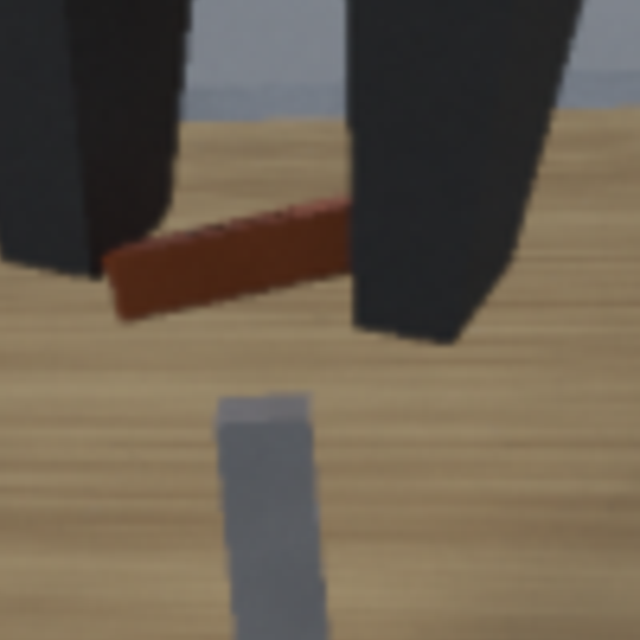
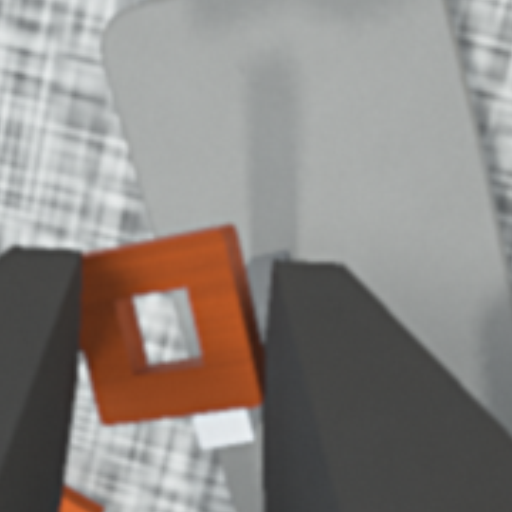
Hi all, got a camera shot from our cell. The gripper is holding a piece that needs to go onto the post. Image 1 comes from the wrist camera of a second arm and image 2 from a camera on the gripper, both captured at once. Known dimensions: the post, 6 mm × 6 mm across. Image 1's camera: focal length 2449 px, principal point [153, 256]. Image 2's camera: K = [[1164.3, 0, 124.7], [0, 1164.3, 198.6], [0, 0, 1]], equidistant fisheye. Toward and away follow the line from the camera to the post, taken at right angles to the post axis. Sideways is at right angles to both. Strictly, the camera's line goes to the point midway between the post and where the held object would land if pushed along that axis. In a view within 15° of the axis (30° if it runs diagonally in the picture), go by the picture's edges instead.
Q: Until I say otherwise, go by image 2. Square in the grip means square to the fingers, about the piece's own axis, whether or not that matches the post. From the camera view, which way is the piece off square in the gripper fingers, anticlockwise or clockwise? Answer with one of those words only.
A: anticlockwise

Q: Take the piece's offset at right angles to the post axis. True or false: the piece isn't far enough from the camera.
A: True

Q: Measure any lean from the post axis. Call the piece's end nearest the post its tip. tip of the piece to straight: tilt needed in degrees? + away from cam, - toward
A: -2.2°

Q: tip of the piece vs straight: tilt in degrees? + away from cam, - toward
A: +2.2°

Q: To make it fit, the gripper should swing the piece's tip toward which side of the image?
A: Left
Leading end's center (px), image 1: [253, 286]
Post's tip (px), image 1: [262, 408]
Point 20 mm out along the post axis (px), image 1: [235, 101]
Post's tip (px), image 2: [220, 420]
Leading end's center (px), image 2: [175, 322]
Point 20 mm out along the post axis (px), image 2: [187, 511]
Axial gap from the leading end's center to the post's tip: 4.8 mm
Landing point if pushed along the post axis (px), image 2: [184, 305]
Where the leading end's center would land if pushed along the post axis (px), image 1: [259, 353]

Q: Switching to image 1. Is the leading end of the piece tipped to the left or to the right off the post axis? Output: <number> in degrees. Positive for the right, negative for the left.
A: 7.6

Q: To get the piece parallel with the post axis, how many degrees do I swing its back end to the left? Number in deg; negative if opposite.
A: -7.6
